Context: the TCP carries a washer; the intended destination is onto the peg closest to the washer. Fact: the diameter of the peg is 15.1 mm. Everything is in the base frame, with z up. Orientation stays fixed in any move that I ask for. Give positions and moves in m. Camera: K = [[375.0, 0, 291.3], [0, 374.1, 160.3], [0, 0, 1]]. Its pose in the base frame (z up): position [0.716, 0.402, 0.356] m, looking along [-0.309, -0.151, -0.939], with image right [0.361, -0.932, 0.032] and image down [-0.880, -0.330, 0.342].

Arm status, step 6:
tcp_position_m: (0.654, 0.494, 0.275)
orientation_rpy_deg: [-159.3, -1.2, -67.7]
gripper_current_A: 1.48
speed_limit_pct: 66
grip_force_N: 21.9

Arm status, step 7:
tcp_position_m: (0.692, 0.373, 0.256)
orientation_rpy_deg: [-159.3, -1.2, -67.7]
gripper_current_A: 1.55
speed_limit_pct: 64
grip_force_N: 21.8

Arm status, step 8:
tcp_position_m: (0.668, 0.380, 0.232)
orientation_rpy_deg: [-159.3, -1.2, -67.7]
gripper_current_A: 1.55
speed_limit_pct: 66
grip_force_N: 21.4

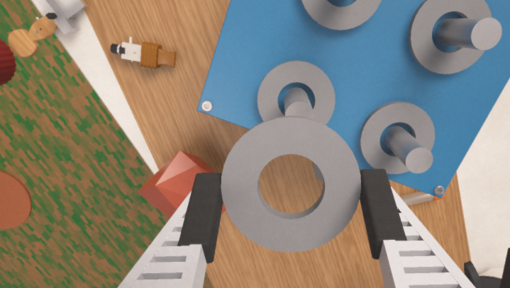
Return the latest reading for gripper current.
1.55 A
